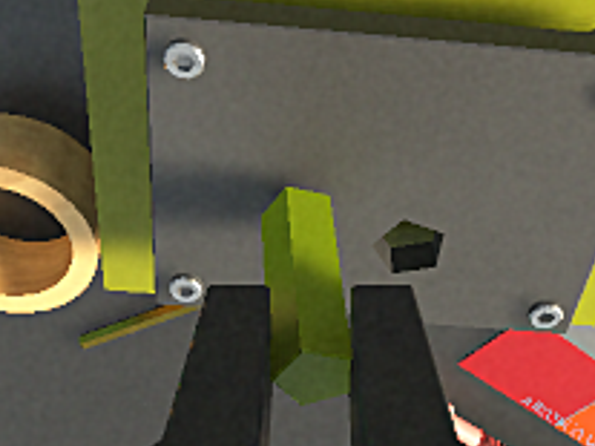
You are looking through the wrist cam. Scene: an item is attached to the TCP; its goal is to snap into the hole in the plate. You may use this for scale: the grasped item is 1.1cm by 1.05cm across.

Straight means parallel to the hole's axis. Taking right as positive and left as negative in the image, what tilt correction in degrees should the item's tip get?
5°
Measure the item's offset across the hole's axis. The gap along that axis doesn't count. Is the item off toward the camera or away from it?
toward
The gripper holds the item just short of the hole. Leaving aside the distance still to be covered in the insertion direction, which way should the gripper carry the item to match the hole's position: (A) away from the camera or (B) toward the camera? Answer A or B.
A
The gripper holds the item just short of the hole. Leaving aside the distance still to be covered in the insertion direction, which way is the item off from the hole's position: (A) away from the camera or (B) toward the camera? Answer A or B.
B
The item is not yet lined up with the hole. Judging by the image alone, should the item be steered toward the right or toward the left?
Toward the right
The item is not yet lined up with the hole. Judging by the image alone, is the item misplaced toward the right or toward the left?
Toward the left
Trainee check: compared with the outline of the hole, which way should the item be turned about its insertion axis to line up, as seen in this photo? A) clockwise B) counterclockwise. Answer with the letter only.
A
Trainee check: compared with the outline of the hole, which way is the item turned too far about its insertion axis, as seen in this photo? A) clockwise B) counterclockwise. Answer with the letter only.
B
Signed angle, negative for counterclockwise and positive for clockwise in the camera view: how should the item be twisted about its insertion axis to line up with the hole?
5°
